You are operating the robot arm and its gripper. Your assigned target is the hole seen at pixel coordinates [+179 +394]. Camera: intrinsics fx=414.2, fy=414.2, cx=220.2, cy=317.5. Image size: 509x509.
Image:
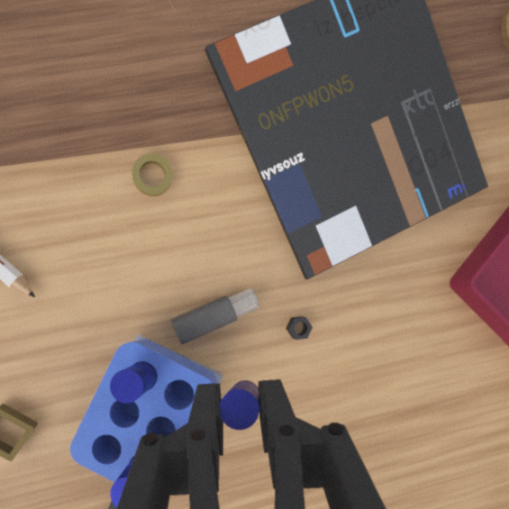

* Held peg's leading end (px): [245, 394]
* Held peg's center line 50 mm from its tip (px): [239, 407]
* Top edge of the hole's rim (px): [179, 379]
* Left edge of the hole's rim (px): [164, 394]
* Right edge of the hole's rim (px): [194, 394]
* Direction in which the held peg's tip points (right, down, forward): [0.10, 0.09, 0.99]
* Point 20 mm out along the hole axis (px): [173, 402]
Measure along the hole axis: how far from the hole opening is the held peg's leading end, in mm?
Can't tell exactly when looking along the axis: about 0 to 15 mm. A look from the side would help.
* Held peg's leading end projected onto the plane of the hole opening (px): [245, 393]
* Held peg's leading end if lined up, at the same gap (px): [178, 395]
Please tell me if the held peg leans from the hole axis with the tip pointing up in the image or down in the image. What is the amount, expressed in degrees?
Down, 5.0°
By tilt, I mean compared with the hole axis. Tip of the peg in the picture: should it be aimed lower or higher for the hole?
higher
